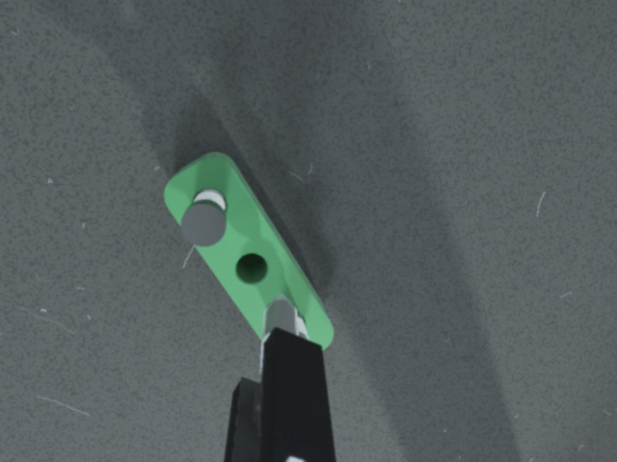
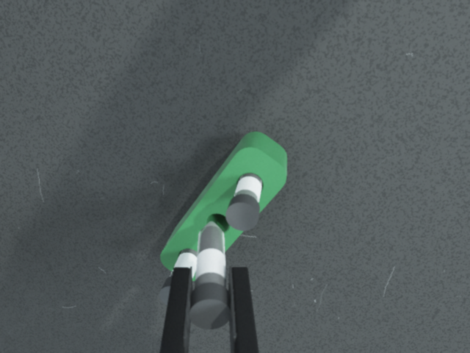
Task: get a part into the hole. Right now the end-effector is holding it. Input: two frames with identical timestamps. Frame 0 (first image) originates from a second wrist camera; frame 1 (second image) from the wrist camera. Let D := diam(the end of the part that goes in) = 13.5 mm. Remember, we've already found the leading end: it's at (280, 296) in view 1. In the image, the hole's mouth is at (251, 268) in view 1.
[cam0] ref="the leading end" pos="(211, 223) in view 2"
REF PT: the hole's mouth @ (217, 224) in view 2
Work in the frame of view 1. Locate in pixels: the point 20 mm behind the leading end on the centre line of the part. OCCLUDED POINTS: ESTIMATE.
(280, 326)
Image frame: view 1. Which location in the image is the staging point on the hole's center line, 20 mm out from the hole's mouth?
(253, 284)
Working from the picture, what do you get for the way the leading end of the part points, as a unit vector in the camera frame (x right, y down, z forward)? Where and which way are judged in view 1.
[-0.05, -0.43, 0.90]
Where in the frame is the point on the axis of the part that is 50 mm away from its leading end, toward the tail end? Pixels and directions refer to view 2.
(210, 289)
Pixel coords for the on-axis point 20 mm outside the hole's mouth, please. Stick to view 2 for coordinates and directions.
(210, 243)
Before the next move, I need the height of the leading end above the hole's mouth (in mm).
19.7 mm
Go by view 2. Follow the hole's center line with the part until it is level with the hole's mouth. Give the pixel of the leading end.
(218, 206)
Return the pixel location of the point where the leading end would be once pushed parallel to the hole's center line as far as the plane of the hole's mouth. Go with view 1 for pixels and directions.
(276, 280)
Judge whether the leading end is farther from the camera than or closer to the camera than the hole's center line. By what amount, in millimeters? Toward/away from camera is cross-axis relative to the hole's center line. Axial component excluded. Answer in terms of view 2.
closer, 12.5 mm
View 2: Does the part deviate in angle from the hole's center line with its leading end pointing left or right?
left
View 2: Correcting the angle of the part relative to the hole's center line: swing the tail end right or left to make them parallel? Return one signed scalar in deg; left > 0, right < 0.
11
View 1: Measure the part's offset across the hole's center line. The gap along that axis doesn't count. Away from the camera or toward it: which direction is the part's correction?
Toward the camera.
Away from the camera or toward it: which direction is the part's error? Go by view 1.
Away from the camera.
